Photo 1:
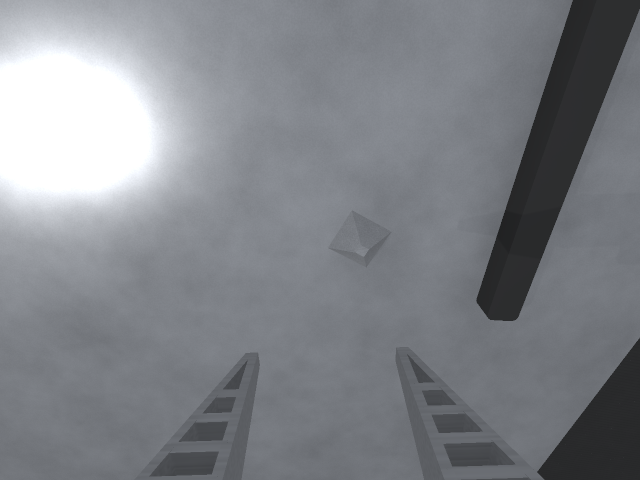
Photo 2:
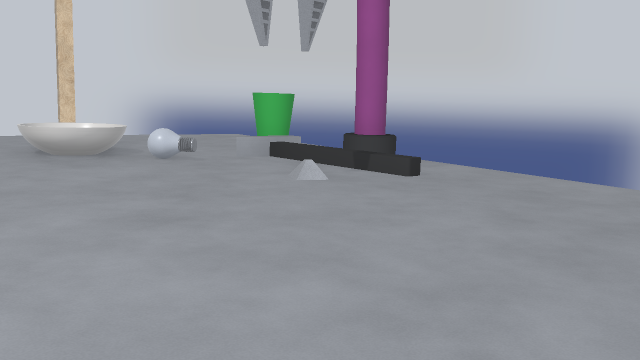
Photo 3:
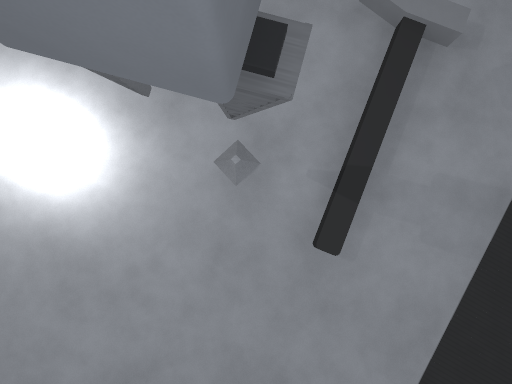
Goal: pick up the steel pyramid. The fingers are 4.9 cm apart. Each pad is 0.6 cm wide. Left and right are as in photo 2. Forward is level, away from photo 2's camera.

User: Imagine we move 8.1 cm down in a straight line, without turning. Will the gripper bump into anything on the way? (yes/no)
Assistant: no
